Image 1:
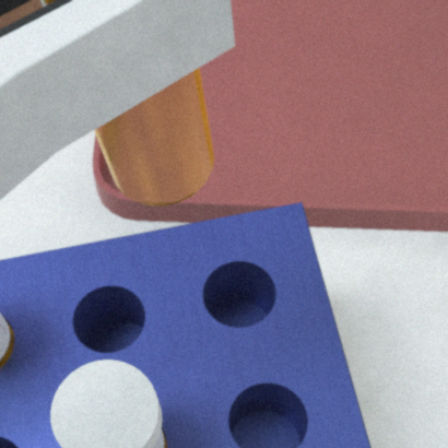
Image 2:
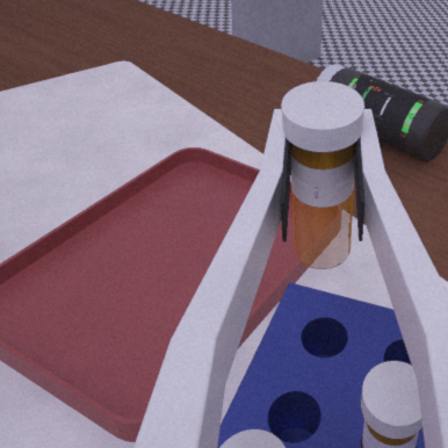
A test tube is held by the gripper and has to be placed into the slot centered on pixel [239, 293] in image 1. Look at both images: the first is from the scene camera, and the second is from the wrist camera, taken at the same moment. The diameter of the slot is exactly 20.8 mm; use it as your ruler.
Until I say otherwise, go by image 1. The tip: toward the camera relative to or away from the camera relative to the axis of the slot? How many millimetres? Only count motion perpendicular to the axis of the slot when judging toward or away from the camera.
toward, 4.2 mm

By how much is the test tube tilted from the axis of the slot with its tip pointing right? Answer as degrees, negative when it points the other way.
4

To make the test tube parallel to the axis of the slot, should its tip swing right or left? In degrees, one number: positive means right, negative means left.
-4
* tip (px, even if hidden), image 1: [163, 164]
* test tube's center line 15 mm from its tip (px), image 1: [149, 113]
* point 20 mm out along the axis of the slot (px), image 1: [238, 260]
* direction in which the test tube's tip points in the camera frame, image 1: [0.13, 0.37, 0.92]
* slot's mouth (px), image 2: [324, 336]
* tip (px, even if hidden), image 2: [322, 248]
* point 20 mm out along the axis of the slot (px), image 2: [325, 307]
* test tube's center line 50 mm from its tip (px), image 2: [322, 138]
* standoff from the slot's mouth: 70.7 mm
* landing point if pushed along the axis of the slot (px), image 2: [319, 367]
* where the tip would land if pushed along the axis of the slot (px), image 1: [188, 311]

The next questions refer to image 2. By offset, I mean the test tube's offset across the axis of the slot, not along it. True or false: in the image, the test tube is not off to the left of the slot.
False
